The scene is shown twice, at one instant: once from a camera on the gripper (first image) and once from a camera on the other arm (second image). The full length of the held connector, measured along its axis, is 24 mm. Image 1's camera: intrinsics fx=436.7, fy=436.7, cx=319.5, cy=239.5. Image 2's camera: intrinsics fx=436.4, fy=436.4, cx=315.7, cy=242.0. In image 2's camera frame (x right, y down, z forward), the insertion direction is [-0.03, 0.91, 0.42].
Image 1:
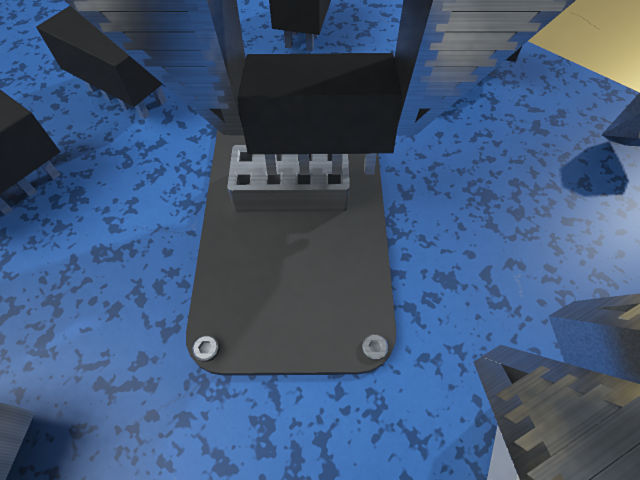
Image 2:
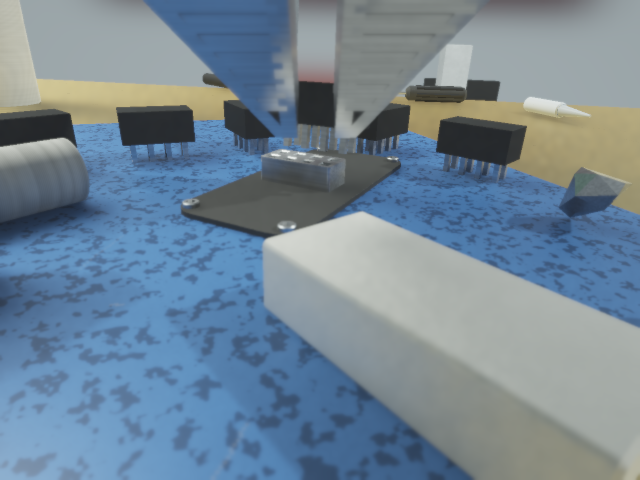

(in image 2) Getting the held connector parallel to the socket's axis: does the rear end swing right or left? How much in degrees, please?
left, 3.3 deg

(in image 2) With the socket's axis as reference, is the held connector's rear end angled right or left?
right

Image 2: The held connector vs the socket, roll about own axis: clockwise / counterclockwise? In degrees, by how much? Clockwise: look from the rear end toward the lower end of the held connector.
clockwise, 0.4 deg

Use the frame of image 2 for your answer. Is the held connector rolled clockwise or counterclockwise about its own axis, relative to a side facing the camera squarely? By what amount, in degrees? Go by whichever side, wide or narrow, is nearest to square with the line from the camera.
clockwise, 27.1 deg

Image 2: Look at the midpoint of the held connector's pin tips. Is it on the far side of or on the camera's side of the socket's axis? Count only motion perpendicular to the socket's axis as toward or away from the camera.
camera's side

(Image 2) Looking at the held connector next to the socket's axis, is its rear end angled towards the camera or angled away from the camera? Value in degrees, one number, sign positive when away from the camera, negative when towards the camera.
7.4

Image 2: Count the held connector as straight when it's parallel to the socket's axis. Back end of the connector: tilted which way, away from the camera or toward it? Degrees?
Away from the camera, 7.4°
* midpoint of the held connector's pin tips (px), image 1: (320, 160)
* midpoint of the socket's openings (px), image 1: (289, 166)
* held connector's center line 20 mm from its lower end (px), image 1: (319, 90)
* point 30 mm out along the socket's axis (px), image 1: (280, 71)
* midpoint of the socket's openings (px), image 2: (303, 157)
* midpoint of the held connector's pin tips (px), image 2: (318, 149)
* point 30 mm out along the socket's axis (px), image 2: (304, 79)
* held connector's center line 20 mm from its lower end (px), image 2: (323, 95)
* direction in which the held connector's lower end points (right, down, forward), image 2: [-0.08, 0.95, 0.30]
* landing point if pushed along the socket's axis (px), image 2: (318, 161)
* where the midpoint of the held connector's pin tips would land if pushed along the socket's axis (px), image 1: (320, 173)

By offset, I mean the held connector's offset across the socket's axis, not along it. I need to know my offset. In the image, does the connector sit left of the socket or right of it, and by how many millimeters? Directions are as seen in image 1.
Right of it, 8.3 mm

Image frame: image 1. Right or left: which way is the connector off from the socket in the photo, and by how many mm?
Right, 8.3 mm
